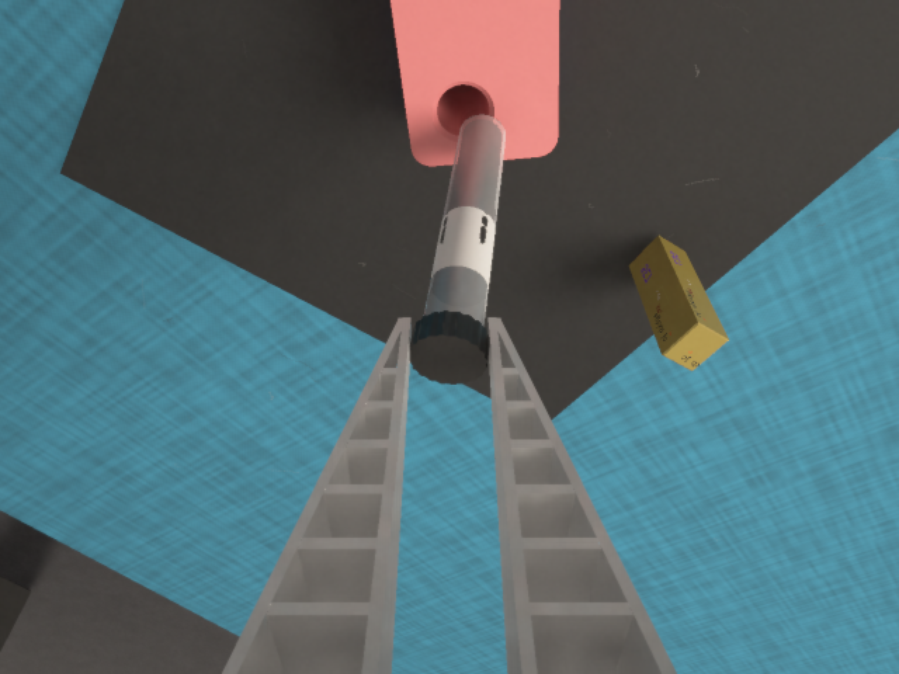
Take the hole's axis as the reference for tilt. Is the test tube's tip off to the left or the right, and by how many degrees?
The right, 8°

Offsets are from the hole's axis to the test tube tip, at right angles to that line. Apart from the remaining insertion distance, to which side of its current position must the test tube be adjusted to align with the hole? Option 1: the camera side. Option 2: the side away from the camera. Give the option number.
1

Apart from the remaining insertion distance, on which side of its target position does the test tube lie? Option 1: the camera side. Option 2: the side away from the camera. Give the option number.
2

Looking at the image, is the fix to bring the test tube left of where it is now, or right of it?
The fix is to bring it left.

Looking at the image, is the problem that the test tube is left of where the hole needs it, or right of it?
It's right of it.

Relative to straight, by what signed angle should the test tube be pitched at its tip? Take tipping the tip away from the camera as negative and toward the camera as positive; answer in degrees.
-9°

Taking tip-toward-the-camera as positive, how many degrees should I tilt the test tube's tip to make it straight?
-9 degrees

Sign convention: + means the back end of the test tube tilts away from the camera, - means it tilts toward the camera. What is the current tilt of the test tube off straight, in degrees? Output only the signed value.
+9
